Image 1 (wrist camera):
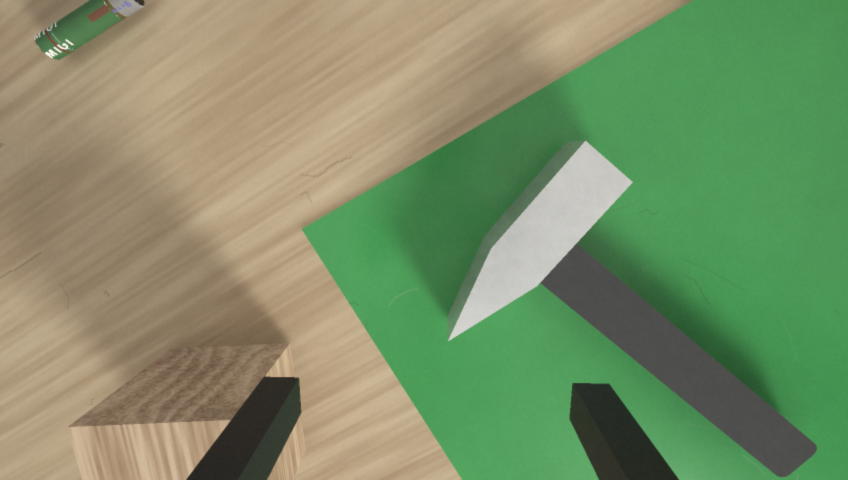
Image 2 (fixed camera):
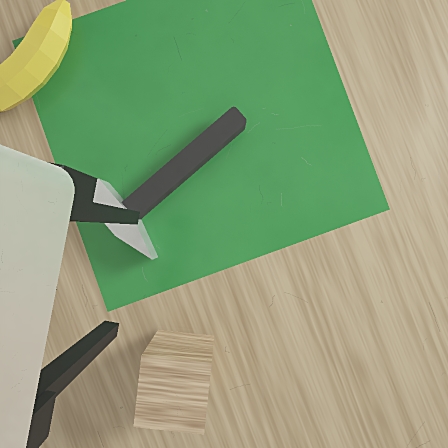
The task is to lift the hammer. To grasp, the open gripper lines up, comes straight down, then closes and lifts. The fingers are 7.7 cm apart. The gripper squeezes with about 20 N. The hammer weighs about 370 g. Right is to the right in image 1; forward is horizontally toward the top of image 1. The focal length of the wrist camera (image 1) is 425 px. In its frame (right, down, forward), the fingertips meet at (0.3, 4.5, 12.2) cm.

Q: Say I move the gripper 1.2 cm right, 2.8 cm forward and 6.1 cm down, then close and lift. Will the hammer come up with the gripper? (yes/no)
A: no

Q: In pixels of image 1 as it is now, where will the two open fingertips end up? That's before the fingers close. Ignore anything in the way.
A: (372, 249) and (558, 251)
